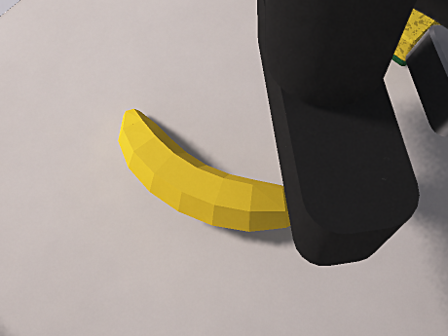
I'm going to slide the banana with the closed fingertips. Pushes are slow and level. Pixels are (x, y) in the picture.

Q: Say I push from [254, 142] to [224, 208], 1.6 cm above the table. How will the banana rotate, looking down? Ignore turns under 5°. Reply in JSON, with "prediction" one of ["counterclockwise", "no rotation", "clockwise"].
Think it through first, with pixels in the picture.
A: In the picture, it goes mostly down.
The center of mass is at [198, 179].
The push's line passes right of the center of mass.
Pushing down, right of the center of mass, turns it clockwise.
Answer: {"prediction": "clockwise"}
